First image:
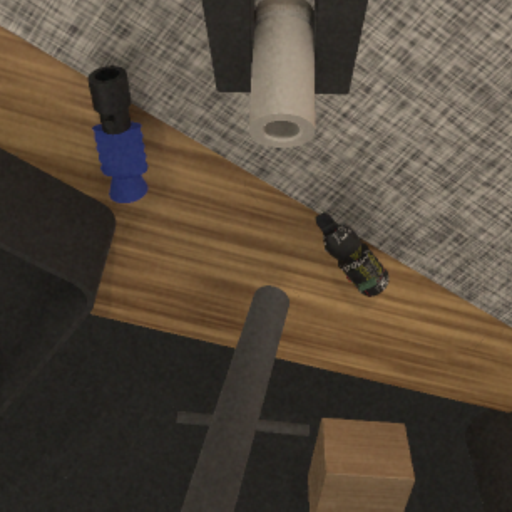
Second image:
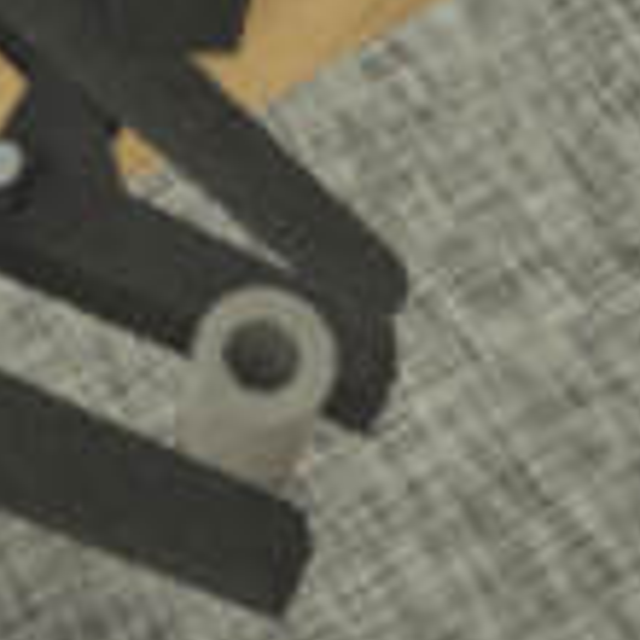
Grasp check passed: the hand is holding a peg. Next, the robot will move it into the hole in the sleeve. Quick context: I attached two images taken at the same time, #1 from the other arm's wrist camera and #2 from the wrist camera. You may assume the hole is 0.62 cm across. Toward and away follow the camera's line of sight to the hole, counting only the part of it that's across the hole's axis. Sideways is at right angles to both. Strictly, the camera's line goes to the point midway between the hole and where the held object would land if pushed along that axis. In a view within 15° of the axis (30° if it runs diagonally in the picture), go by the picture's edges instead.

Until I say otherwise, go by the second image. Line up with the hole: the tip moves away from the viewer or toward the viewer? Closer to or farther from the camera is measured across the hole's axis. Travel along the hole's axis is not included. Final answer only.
Away
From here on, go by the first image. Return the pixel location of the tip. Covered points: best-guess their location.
[271, 299]
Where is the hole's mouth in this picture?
[281, 131]
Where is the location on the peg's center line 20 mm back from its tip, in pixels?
[237, 411]
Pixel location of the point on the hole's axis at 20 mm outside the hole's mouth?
[279, 243]
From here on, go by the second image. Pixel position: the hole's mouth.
[265, 355]
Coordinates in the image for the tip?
[372, 286]
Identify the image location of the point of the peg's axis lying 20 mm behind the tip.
[257, 181]
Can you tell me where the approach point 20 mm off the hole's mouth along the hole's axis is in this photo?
[293, 270]
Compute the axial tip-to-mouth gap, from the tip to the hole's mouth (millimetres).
26.9
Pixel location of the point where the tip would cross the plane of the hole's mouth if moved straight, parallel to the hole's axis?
[324, 400]
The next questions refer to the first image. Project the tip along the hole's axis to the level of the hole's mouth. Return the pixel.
[275, 147]
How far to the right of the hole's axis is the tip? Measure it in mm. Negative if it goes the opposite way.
-1.0
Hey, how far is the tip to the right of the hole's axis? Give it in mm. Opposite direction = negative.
-1.0
